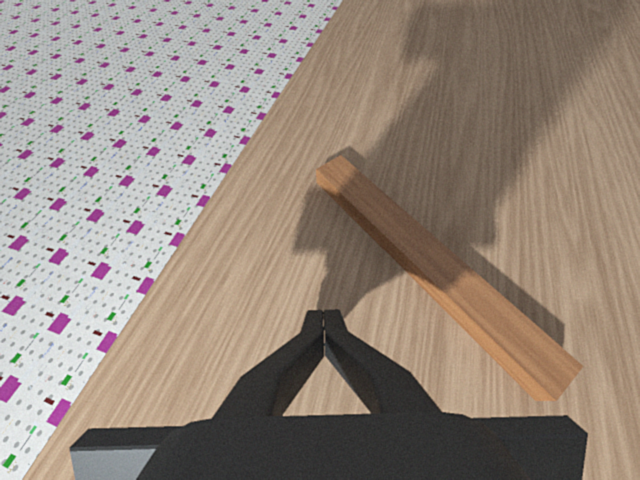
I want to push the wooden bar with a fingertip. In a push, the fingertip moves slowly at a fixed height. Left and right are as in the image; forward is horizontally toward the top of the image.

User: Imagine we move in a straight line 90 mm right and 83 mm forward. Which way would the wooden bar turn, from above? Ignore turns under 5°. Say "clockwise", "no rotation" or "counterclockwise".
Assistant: clockwise
